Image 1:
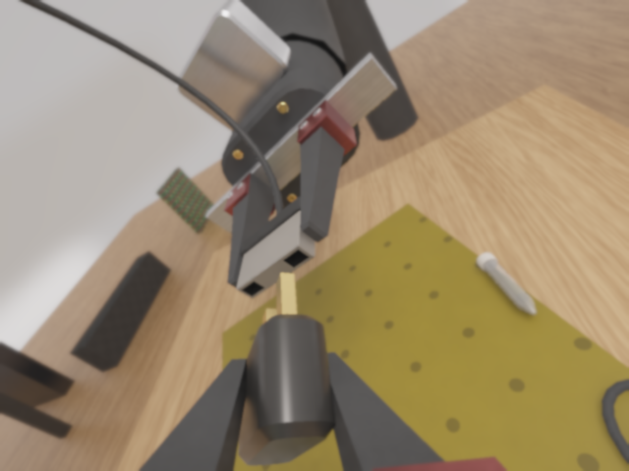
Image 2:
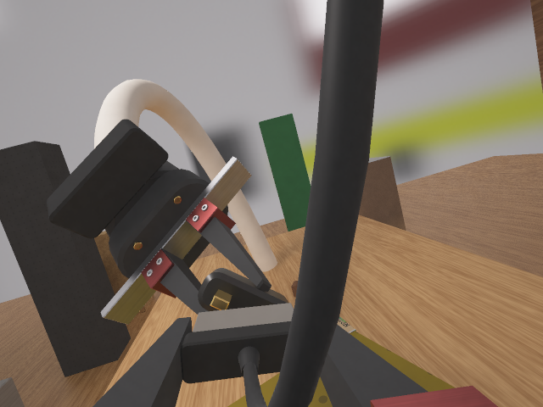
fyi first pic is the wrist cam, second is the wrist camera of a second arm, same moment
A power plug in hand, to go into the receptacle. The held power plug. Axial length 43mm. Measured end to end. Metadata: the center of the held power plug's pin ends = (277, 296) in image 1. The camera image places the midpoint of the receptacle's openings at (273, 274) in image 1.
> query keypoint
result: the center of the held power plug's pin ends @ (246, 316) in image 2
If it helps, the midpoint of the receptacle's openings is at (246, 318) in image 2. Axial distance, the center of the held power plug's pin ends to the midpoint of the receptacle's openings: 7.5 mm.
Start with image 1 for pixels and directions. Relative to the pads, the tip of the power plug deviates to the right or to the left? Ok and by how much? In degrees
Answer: 0°

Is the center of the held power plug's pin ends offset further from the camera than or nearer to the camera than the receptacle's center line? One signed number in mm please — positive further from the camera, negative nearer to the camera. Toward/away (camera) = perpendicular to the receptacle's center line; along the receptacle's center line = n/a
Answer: +2

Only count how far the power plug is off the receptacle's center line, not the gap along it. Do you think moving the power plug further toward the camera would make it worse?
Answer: No

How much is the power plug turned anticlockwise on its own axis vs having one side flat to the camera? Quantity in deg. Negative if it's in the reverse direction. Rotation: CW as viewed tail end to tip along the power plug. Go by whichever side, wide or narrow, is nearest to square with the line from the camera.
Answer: -13

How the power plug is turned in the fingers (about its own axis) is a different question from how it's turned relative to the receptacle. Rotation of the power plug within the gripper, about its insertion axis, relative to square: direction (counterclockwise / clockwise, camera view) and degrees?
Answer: clockwise, 14°

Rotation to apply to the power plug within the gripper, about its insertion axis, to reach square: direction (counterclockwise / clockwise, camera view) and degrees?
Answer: counterclockwise, 14°

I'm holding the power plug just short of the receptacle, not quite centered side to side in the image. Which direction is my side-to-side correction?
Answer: Leftward.

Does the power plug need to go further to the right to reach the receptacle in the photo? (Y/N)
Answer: N

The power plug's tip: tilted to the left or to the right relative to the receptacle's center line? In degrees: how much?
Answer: left, 7°

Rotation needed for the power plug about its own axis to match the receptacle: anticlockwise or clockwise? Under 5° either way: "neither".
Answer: clockwise

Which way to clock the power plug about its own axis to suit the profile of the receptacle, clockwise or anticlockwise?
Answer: clockwise

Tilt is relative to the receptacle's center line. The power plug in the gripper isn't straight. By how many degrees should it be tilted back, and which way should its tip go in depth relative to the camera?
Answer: 7°, tip away from the camera
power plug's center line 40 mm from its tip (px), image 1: (281, 439)
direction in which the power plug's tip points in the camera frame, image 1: [-0.09, -0.76, 0.64]
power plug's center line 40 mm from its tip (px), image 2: (247, 297)
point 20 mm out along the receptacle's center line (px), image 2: (244, 297)
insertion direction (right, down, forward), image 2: [0.10, 0.03, -0.99]
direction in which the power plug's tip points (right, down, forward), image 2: [0.06, -0.14, -0.99]
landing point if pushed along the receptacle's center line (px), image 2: (247, 325)
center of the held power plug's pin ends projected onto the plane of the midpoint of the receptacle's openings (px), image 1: (279, 278)

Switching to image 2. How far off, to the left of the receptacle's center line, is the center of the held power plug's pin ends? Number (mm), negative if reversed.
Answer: 0

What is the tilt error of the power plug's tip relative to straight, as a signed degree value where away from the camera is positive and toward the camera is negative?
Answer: -10°
